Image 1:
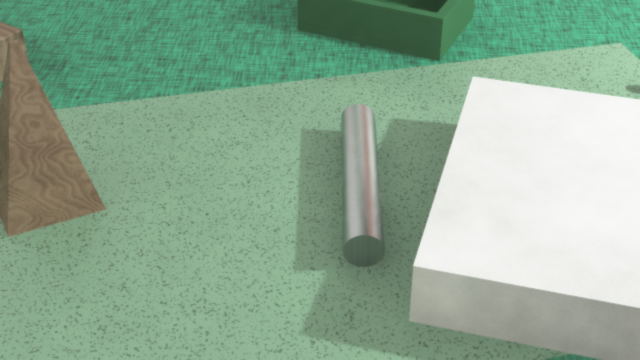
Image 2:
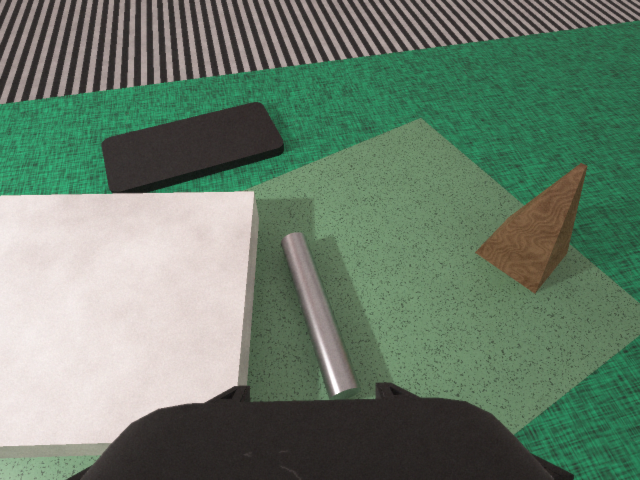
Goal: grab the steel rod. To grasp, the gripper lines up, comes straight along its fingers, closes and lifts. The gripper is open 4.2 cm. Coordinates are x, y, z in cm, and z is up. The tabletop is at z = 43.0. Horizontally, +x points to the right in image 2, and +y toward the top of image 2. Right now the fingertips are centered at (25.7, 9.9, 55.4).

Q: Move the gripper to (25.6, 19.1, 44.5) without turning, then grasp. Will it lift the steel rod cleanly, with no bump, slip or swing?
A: Yes.

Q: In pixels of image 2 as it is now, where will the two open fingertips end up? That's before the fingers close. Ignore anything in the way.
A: (282, 305) and (344, 304)

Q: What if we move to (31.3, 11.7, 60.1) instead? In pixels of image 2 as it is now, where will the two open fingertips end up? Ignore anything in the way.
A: (444, 285) and (597, 282)

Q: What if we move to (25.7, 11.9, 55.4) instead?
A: (255, 343) and (371, 341)

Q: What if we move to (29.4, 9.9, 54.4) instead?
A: (359, 407) and (476, 404)

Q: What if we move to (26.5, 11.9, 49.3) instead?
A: (286, 392) and (373, 390)

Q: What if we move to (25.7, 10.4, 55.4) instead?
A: (251, 384) and (374, 381)

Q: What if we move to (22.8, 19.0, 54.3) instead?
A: (213, 213) and (300, 211)

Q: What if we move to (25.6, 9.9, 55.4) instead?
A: (249, 399) and (374, 396)
